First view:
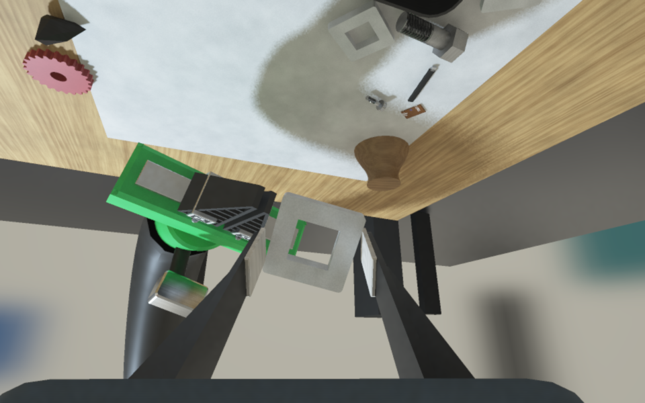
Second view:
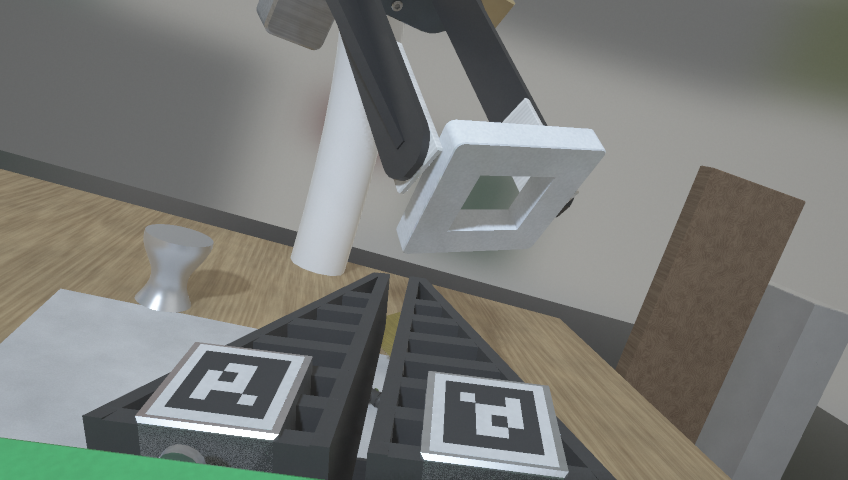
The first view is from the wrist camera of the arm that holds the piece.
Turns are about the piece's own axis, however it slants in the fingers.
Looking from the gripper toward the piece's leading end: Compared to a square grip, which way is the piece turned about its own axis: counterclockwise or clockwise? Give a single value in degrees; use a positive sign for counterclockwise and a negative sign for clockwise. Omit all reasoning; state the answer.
-17
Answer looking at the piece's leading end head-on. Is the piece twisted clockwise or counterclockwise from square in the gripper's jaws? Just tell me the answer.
counterclockwise
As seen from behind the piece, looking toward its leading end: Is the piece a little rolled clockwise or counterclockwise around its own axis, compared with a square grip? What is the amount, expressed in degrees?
clockwise, 17 degrees
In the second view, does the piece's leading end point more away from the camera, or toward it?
toward
